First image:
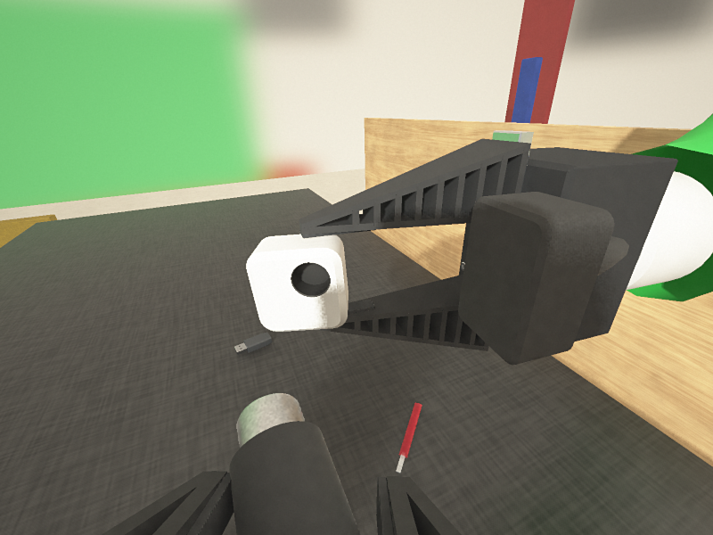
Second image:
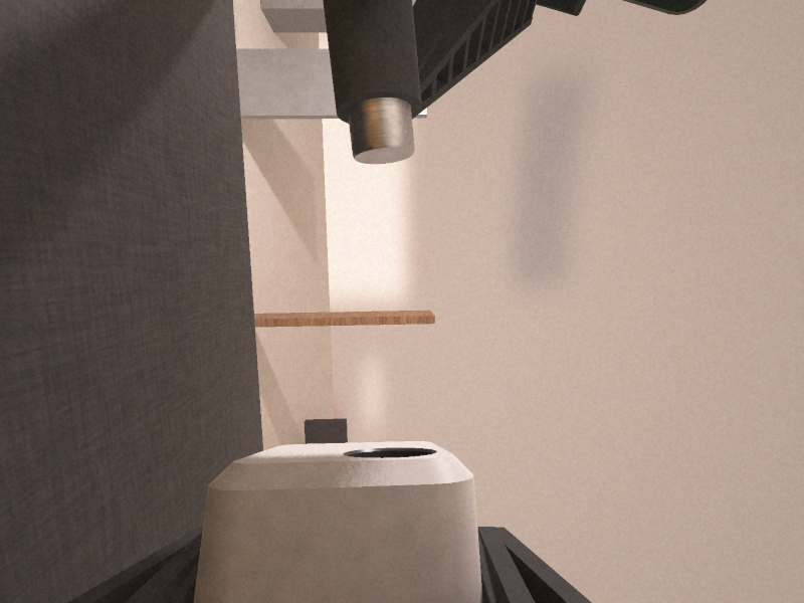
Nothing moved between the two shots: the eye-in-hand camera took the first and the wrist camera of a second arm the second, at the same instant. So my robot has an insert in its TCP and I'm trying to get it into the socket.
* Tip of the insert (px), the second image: (384, 156)
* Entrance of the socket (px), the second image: (390, 452)
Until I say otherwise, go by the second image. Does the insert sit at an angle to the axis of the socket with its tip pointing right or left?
Right
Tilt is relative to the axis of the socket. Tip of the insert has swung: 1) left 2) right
2
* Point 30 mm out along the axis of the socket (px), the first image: (294, 341)
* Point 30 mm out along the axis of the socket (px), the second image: (388, 253)
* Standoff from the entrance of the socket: 49.8 mm
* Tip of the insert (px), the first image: (268, 414)
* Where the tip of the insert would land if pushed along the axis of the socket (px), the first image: (307, 282)
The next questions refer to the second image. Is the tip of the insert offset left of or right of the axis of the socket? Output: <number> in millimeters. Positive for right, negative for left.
-0.6
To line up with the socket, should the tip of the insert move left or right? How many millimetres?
Right, 0.6 mm
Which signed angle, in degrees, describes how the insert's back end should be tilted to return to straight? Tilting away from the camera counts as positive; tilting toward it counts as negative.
+25°
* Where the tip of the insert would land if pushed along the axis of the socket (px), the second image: (385, 451)
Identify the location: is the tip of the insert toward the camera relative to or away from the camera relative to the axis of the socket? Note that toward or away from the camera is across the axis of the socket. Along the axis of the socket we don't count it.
Away
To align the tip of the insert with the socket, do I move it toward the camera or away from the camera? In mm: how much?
Toward, 1.2 mm
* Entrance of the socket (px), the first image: (310, 280)
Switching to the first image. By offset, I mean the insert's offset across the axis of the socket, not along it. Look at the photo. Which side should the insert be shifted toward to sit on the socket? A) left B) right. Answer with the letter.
B
